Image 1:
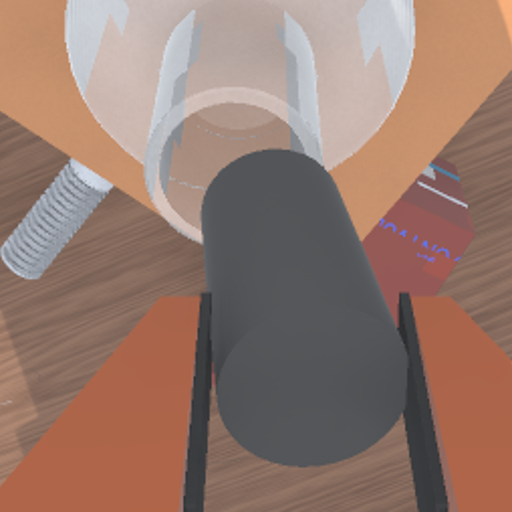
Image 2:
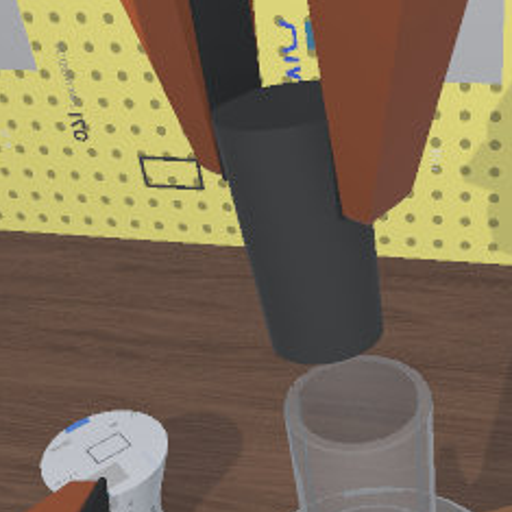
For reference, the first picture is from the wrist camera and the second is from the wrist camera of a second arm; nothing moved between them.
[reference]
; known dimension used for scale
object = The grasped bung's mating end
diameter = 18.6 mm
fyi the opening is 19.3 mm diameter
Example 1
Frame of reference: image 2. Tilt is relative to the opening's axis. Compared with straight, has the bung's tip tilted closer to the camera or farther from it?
Closer to the camera.

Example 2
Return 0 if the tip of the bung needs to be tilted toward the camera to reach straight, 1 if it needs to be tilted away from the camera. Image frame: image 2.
1

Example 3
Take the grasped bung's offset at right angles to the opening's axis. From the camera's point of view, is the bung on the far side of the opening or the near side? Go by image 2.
The far side

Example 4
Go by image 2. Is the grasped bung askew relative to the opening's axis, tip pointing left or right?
Right

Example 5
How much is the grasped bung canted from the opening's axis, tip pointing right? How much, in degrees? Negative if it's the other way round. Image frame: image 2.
3

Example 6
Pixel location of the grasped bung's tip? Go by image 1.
(271, 211)

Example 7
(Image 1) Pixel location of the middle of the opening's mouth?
(233, 171)

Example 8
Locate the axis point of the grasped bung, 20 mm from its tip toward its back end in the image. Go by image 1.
(293, 302)

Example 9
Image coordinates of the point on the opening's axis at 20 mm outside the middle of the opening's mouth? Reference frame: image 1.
(229, 245)

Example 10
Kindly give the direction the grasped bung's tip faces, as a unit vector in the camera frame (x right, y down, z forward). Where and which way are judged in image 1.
[-0.12, -0.44, 0.89]

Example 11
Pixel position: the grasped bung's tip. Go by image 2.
(327, 333)

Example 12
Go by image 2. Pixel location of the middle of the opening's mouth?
(357, 400)

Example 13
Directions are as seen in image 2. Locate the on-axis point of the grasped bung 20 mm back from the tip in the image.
(305, 212)

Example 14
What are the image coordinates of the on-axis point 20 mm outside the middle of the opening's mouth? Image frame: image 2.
(347, 295)

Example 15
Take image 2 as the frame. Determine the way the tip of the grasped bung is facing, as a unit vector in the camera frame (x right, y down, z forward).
[0.13, 0.83, 0.54]

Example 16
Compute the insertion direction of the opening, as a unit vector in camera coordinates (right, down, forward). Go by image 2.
[0.06, 0.77, 0.63]

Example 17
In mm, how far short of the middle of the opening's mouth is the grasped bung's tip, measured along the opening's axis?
11.1 mm

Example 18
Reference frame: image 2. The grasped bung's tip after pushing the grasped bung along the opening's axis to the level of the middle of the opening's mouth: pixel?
(334, 388)

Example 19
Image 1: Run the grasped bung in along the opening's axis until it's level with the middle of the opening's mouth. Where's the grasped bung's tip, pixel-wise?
(270, 172)
